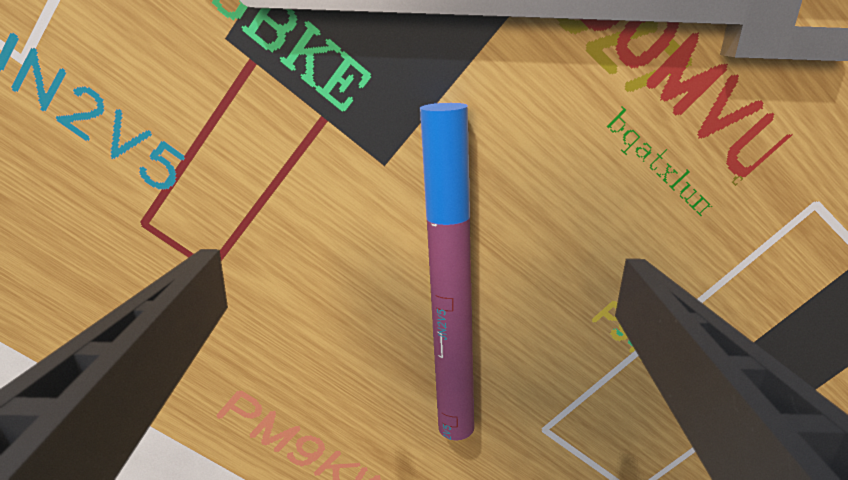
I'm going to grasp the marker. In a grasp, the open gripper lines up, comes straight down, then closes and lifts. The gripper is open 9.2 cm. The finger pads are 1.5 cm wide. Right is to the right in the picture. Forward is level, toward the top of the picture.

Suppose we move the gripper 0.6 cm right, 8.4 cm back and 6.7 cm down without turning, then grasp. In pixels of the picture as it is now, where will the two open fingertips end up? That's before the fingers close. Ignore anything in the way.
(327, 385) and (550, 390)

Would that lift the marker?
No.

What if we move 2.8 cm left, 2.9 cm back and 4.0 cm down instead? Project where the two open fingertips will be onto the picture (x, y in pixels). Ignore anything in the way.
(194, 300) and (478, 307)

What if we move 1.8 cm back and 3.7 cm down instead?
(275, 273) and (571, 279)

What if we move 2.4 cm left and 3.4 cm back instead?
(149, 396) and (506, 403)

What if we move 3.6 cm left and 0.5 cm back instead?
(76, 299) and (465, 307)
